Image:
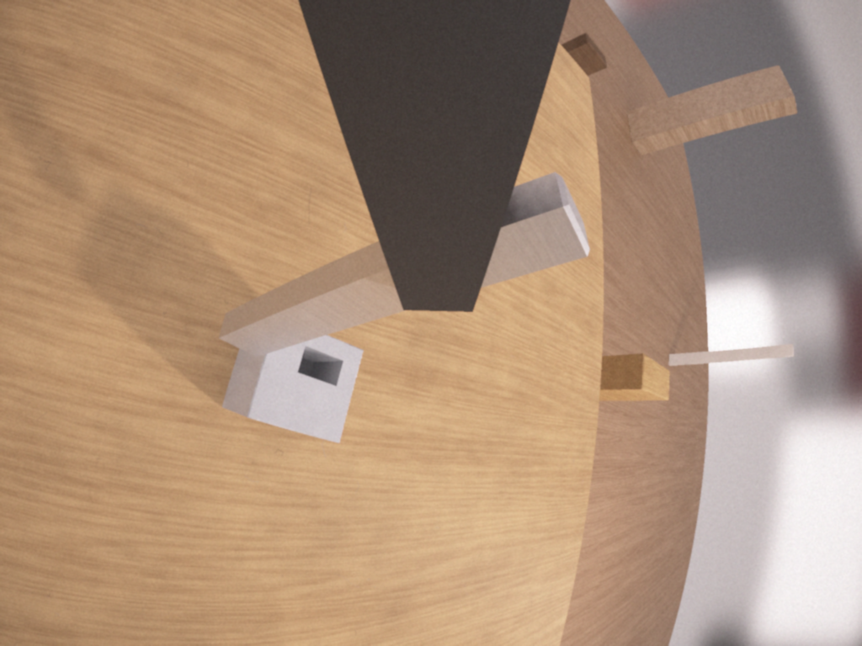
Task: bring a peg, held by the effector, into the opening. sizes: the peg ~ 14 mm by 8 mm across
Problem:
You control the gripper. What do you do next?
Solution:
Tilt the peg's tail end 7 degrees down in the image and 18 degrees toward the camera, pivoting on its tip. Move the peg 12.1 mm down in the image and 27.9 mm away from the camera. Then push it straight in.
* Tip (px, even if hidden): (239, 335)
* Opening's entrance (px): (321, 366)
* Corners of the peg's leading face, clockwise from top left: (225, 317), (258, 334), (254, 353), (220, 337)
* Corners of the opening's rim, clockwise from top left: (305, 345), (343, 360), (336, 386), (297, 372)
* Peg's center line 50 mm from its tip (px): (365, 287)
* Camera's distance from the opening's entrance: 13.9 cm
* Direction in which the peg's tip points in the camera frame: [-0.84, 0.23, 0.49]
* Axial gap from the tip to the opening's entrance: 3.9 mm
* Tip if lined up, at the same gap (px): (326, 366)
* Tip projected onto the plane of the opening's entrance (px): (236, 336)
